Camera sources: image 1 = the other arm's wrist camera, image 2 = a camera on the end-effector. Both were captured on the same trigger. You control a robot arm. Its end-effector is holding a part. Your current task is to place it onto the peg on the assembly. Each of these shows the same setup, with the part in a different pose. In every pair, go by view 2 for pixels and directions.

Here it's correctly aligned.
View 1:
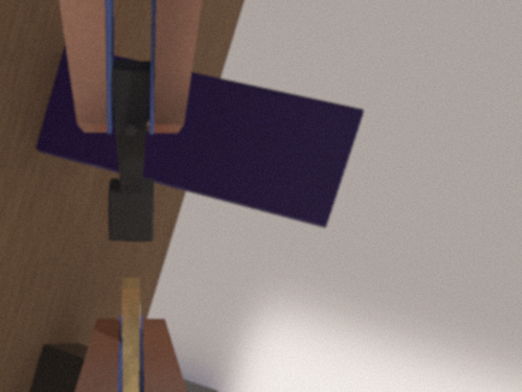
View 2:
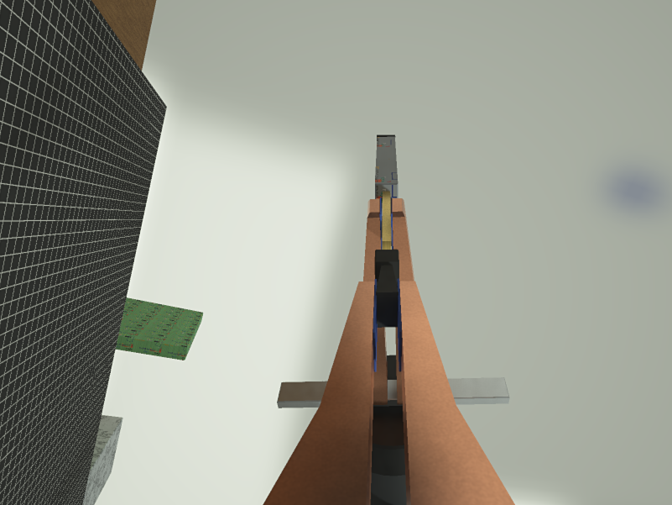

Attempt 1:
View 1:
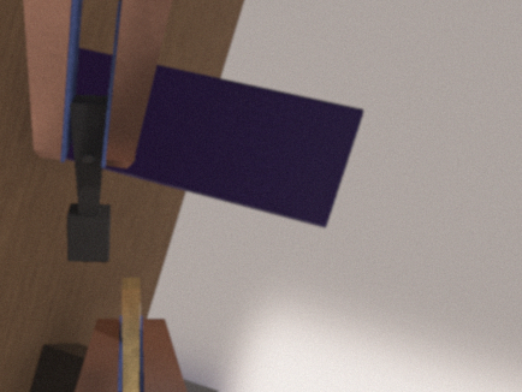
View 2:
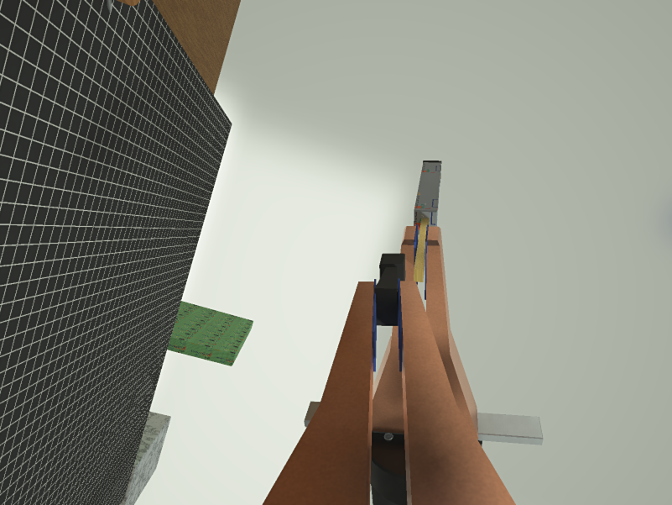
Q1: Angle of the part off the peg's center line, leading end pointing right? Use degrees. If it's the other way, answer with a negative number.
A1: -1

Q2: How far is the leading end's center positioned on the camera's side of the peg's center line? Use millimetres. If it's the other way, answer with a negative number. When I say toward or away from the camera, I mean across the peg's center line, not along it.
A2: 4.7

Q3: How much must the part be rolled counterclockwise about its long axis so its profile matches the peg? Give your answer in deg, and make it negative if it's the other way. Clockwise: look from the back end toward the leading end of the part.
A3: -2

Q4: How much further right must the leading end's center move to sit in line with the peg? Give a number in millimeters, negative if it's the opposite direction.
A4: 10.1

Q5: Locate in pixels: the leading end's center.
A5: [393, 265]

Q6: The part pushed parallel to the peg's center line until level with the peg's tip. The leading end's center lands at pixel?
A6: [394, 261]

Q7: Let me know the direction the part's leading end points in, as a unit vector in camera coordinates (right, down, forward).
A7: [0.10, -0.47, 0.88]
